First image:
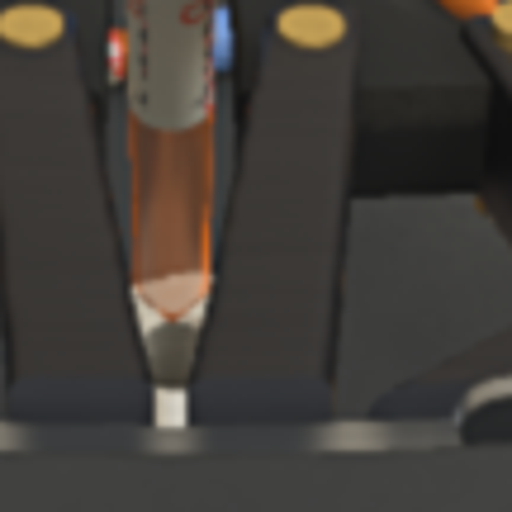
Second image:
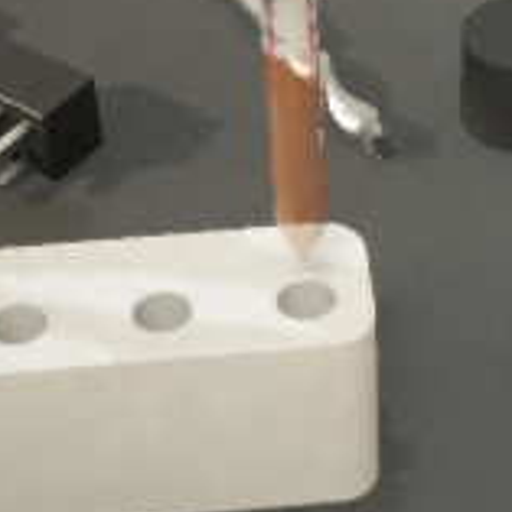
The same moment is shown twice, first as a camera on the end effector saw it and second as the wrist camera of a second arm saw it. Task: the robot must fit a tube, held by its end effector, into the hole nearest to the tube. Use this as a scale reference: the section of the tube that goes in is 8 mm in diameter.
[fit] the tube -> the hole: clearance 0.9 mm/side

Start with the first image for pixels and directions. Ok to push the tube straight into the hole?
Yes. It's lined up and straight, so guide it straight in.
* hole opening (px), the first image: [175, 352]
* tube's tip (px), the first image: [171, 314]
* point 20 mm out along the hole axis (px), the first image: [175, 265]
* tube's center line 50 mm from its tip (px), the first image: [171, 44]
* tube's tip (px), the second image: [303, 253]
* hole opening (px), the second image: [305, 296]
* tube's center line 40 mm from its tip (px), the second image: [290, 51]
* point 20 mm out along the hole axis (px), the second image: [299, 204]
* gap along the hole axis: 9.1 mm
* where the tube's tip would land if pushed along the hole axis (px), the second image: [306, 294]
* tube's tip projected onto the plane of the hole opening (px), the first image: [171, 352]
